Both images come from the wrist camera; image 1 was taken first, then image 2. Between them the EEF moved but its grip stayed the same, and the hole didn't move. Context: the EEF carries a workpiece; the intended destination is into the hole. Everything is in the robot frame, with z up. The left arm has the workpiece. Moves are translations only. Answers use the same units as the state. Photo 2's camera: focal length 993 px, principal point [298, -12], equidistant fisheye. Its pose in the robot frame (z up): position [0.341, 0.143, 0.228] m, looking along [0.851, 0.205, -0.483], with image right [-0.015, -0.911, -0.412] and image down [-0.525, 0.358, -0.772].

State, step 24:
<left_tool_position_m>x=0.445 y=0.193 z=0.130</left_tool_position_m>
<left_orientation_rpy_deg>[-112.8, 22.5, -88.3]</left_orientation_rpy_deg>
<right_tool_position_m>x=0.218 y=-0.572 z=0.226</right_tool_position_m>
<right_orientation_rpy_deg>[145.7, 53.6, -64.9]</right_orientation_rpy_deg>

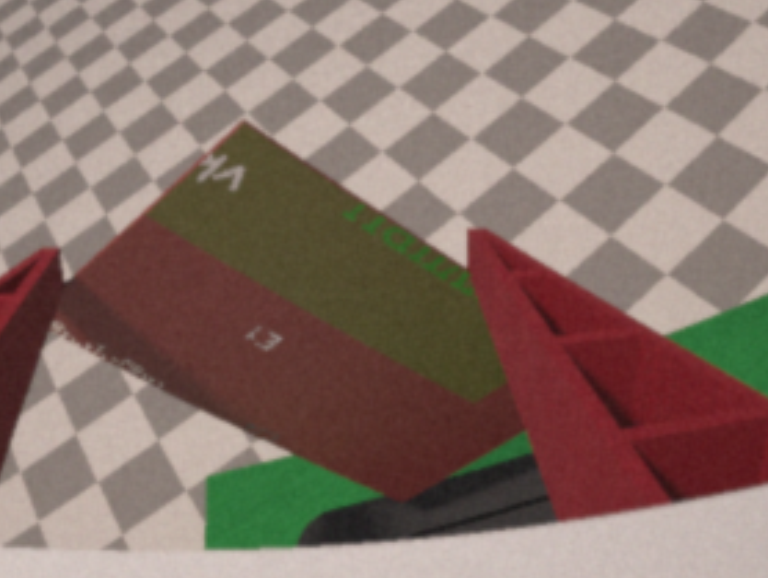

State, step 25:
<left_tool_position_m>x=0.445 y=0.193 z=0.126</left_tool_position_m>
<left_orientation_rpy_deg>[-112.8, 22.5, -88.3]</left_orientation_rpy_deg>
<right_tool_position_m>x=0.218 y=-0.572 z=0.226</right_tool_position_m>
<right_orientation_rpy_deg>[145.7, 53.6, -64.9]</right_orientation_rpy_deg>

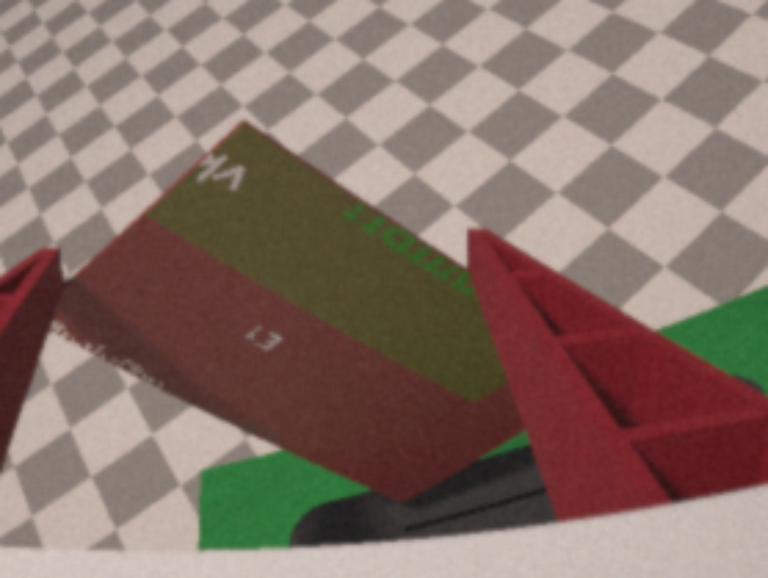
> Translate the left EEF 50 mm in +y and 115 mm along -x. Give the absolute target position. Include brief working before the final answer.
Now at x=0.445 y=0.193 z=0.126
Move by x=-0.115 y=0.050 z=0.000
x: 0.445 - 0.115 = 0.330
y: 0.193 + 0.050 = 0.243
z: 0.126 + 0.000 = 0.126
=> x=0.330 y=0.243 z=0.126
